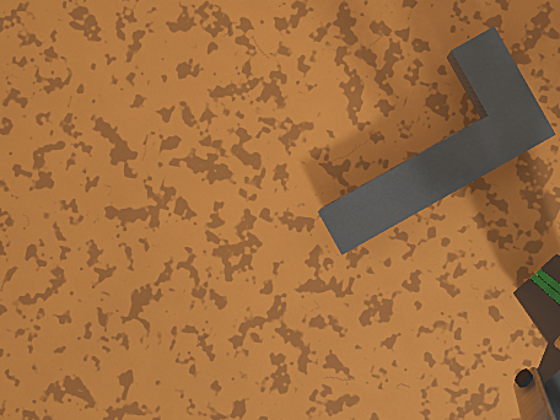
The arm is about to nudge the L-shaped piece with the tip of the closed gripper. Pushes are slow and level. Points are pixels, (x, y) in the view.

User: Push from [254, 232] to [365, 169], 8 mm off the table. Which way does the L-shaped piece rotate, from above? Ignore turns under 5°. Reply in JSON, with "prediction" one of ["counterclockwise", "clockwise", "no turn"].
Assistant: {"prediction": "no turn"}
